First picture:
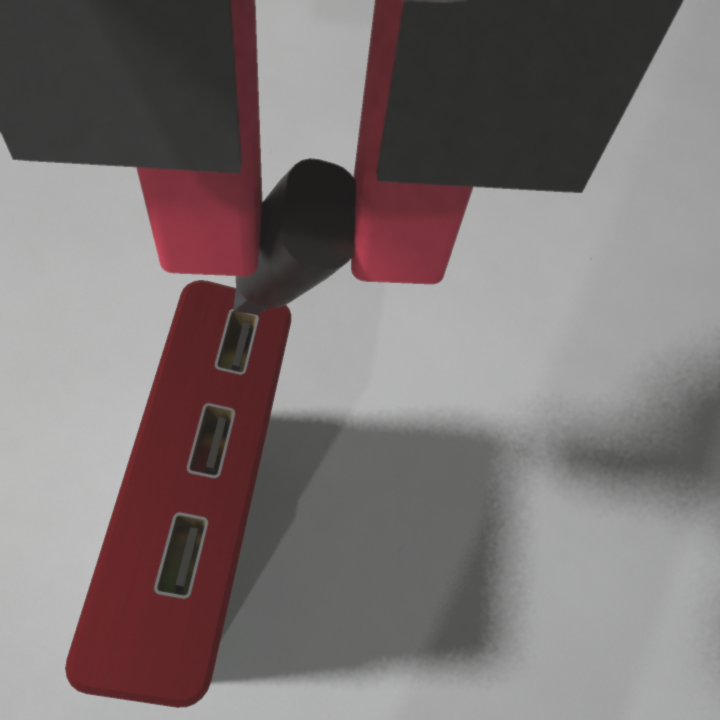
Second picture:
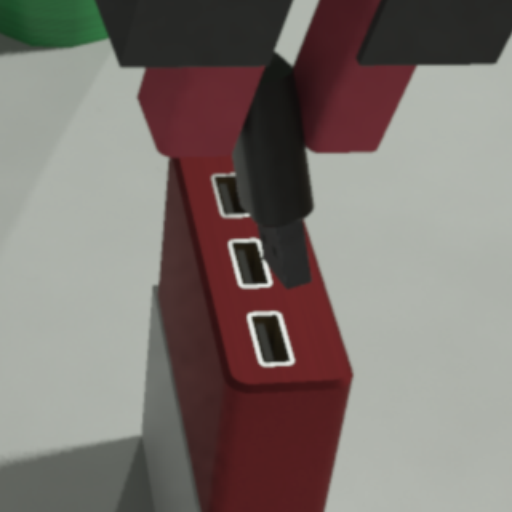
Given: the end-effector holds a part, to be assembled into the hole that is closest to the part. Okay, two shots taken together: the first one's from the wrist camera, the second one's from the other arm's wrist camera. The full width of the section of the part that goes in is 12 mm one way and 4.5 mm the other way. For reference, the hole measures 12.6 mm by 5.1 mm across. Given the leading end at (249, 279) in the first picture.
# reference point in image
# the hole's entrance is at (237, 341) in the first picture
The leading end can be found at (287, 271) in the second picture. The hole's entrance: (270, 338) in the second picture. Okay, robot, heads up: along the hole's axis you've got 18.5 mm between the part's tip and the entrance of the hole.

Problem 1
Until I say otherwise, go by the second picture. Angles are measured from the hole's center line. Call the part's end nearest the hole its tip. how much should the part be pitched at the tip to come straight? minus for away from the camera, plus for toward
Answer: -10°
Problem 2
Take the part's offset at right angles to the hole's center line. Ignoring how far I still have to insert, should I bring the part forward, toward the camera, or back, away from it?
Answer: I should bring it back.
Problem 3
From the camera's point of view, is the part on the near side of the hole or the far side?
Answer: The near side.
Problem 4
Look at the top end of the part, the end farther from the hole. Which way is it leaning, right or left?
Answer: Left
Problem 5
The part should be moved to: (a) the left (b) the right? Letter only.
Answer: a
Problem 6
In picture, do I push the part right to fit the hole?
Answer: No
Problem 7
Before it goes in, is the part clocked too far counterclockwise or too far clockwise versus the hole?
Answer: counterclockwise
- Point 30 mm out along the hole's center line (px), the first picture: (252, 261)
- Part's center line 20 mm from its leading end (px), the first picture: (283, 249)
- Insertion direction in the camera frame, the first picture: [-0.25, 0.39, 0.89]
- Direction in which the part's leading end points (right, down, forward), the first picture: [-0.40, 0.12, 0.91]
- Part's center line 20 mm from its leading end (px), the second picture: (270, 163)
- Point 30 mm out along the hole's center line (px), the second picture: (291, 203)
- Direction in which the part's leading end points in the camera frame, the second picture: [0.23, 0.83, 0.51]
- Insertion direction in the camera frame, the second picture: [0.01, 0.72, 0.70]
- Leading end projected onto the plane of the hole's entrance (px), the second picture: (274, 351)
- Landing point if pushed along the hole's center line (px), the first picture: (240, 325)
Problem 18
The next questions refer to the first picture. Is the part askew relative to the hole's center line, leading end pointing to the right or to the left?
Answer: Left
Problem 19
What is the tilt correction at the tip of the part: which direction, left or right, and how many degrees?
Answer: Right, 11°
